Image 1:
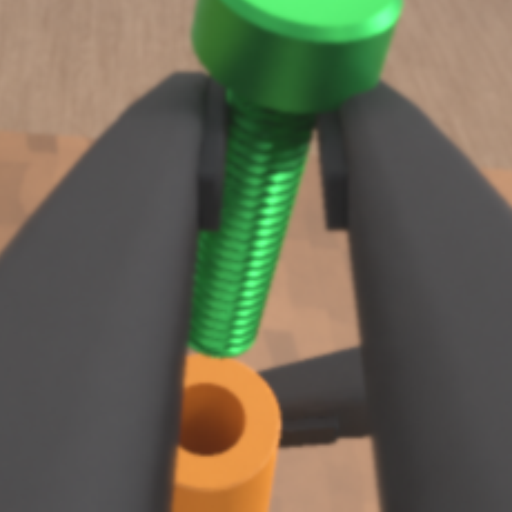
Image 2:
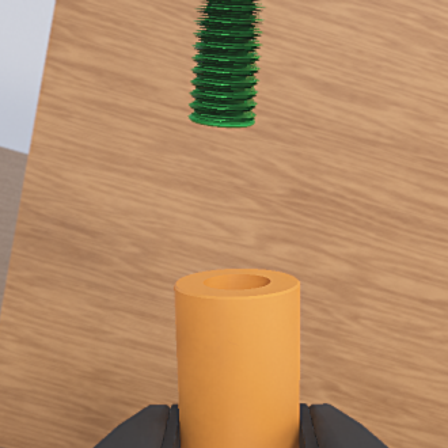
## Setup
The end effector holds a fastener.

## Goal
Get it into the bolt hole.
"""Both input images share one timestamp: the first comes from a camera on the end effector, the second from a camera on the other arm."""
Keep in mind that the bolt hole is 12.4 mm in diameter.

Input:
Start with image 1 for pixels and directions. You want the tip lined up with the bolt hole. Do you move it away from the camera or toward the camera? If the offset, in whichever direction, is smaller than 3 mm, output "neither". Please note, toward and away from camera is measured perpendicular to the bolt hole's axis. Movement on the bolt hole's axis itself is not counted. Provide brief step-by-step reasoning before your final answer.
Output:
Image 1: tip at (216, 326), bolt hole at (205, 418)
Image 2: tip at (221, 121), bolt hole at (236, 281)
Let g be the gap along the axis, d the offset away from image 1's camera, and s the offset to the right in image 1
s ≈ 0.5 mm
In image 1 it looks 12.2 mm out along the axis: 0.49 g + 0.87 d = 12.2
In image 2 it looks 27.6 mm out along the axis: 0.97 g - 0.03 d - 0.23 s = 27.6
Solving: g = 28.5 mm, d = -2.0 mm
Answer: neither
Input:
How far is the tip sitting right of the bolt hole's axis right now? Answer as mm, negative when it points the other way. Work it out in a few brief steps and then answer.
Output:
Tip at (216, 326), bolt hole at (205, 418)
Gap along the axis ≈ 28.4 mm
Pushed straight in, it lands at (208, 431)
Its miss has a component of 3.2 px right
Scale that way ≈ 6.51 px/mm
Offset = 3.2 / 6.51 = 0.5 mm
Answer: 0.5
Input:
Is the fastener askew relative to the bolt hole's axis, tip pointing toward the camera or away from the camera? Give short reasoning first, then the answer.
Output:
Tip at (216, 326)
50 mm back along its center line: (286, 48)
If it were straight, that would be at (235, 76)
The difference has a component of 36.0 px away from the camera
At about 6.2 px/mm, that's 36.0 / 6.2 = 5.8 mm
Its tail end leans asin(5.8 / 50) = 7° that way, so its tip points toward the camera
Answer: Toward
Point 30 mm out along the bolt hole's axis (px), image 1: (214, 306)
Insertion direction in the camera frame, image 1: [-0.05, 0.74, 0.67]
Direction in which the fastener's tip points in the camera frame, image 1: [-0.17, 0.80, 0.57]
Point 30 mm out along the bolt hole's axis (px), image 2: (233, 112)
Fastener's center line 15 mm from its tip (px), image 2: (228, 29)
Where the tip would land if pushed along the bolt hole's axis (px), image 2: (225, 282)
